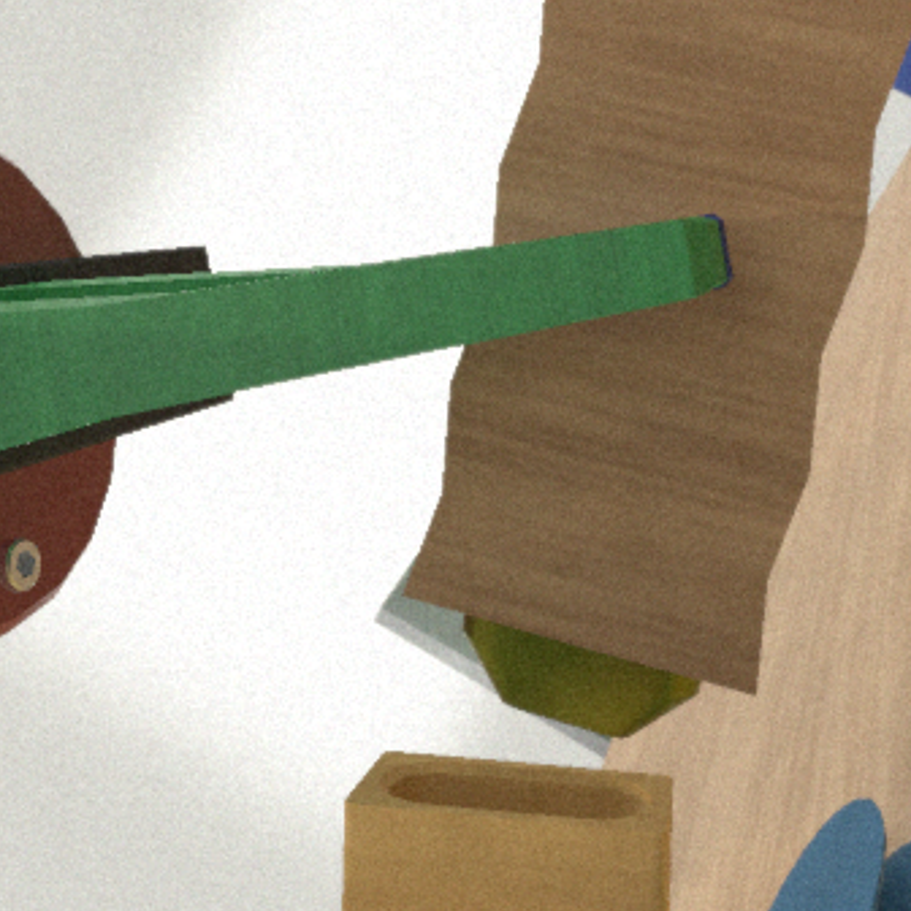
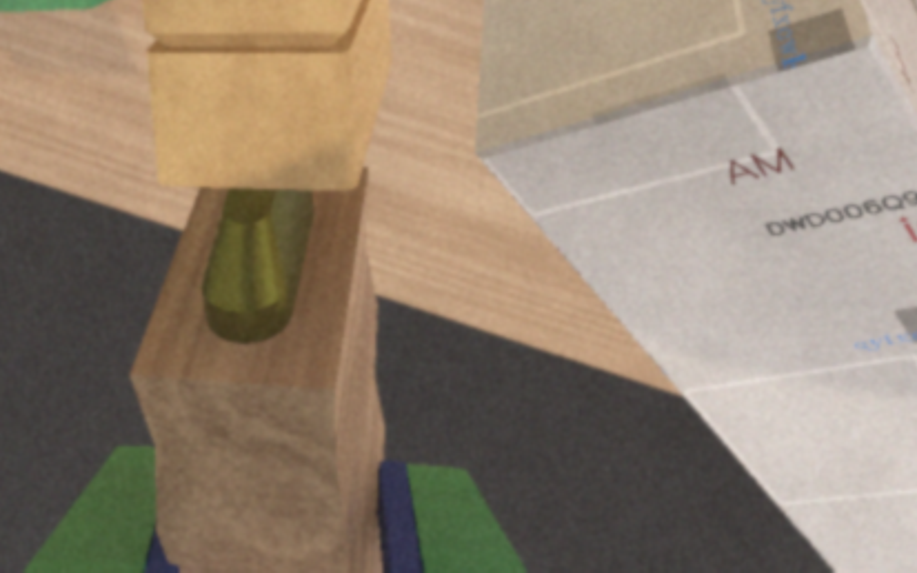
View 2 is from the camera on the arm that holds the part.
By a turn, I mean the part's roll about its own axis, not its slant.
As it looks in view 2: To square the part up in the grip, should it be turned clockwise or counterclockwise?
Counterclockwise
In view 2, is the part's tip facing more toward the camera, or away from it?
Toward
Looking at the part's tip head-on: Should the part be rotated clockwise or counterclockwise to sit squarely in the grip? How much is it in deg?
7° counterclockwise
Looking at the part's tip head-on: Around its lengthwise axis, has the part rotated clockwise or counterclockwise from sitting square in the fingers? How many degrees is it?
7° clockwise
